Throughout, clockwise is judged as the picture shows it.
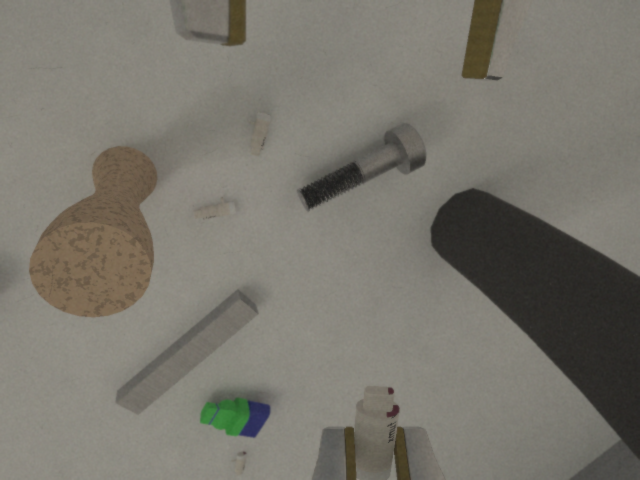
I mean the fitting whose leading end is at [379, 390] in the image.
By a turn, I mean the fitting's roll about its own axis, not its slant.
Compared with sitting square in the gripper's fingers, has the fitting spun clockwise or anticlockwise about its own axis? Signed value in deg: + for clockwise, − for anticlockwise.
+4
